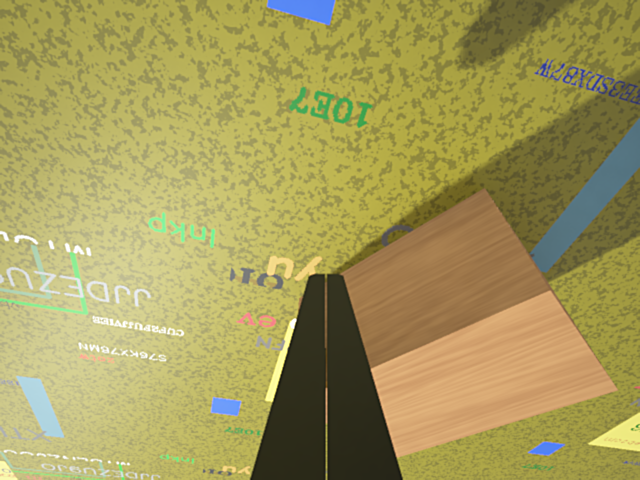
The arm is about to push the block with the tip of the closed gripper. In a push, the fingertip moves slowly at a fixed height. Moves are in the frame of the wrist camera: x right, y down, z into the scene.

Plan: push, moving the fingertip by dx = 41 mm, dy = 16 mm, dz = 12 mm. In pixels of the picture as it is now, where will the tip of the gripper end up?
(474, 333)

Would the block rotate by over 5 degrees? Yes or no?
Yes

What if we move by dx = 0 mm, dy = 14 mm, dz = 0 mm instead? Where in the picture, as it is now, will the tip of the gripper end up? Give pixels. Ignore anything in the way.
(326, 337)

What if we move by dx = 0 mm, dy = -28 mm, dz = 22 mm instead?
(324, 182)

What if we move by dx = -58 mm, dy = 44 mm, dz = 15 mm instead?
(121, 431)

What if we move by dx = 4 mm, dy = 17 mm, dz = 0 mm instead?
(340, 350)

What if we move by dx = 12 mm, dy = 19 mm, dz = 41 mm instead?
(357, 322)
